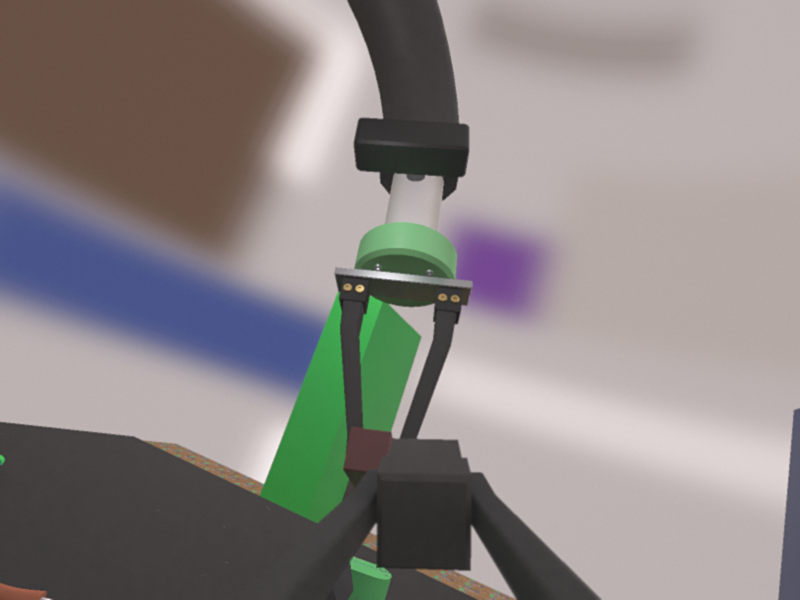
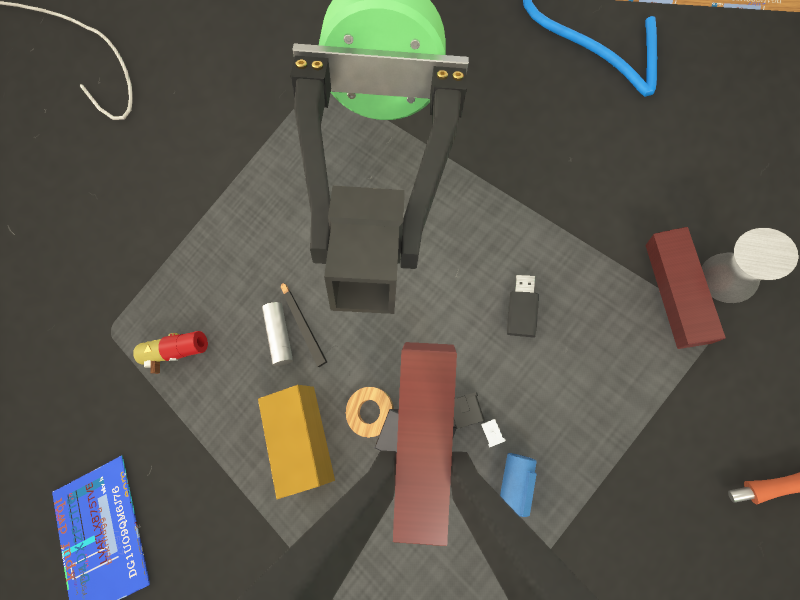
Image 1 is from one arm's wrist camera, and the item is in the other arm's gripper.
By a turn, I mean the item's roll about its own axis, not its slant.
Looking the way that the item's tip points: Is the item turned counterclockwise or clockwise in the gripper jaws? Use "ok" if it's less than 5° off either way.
ok
